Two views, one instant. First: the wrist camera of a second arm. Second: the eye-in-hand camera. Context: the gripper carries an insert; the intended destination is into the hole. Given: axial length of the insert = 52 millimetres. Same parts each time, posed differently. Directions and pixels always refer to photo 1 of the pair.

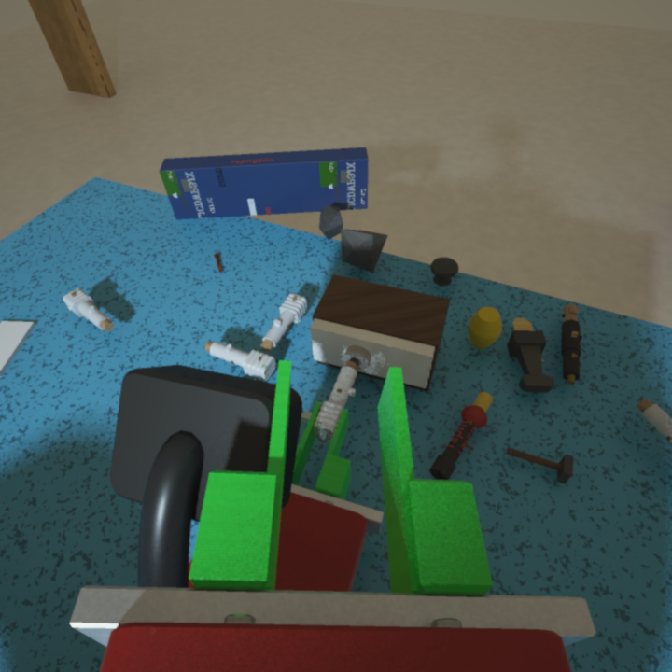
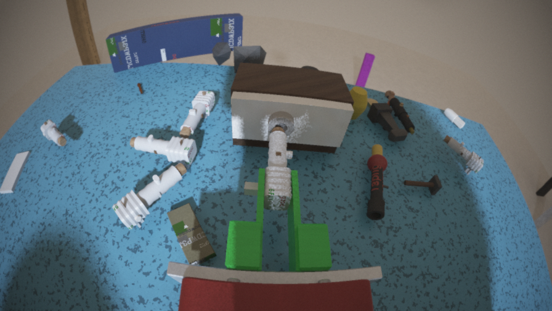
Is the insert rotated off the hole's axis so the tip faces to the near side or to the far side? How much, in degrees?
0°
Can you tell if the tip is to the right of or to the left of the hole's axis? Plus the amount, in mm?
Left, 2 mm
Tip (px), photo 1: (351, 364)
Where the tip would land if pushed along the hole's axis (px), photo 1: (353, 361)

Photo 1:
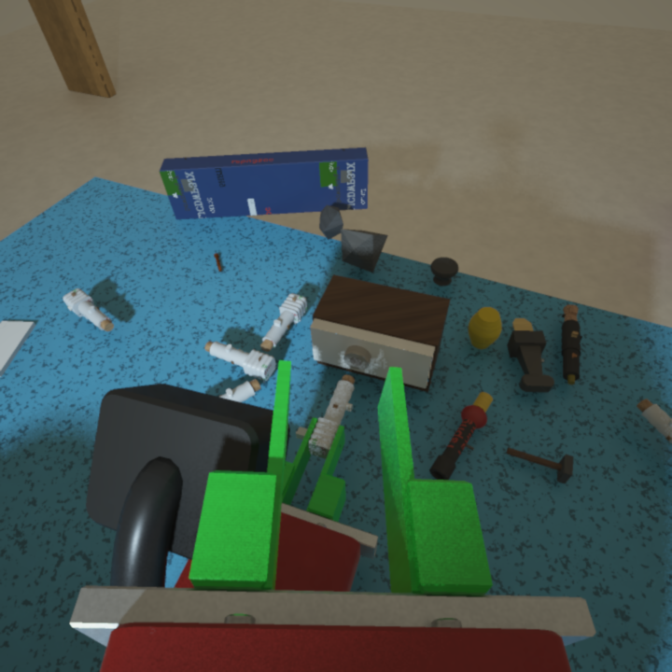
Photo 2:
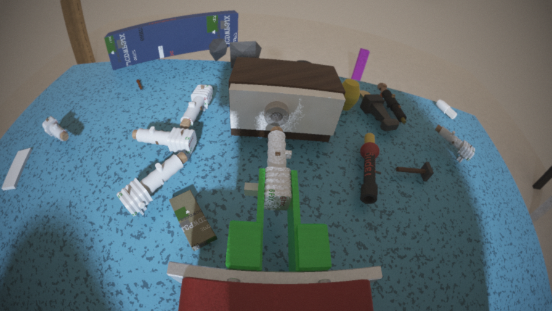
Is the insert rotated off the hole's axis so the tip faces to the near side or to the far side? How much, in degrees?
0°
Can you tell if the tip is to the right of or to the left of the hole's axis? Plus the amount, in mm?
0 mm
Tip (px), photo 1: (348, 378)
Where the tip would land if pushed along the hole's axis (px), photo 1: (355, 361)
